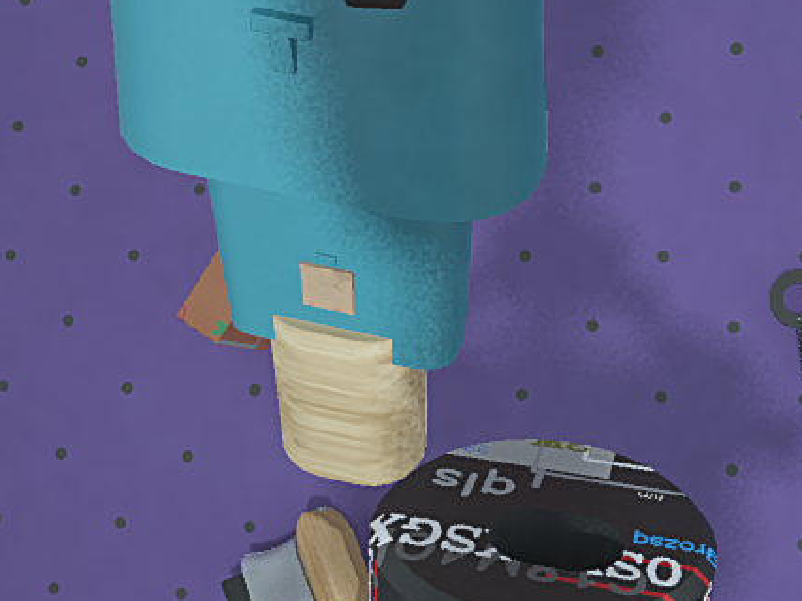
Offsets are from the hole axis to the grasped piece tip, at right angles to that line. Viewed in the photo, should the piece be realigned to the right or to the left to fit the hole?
Right
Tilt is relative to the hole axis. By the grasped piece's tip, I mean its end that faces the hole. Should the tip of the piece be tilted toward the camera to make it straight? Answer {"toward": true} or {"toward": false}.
{"toward": true}
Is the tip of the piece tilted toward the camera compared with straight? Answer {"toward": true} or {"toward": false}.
{"toward": false}
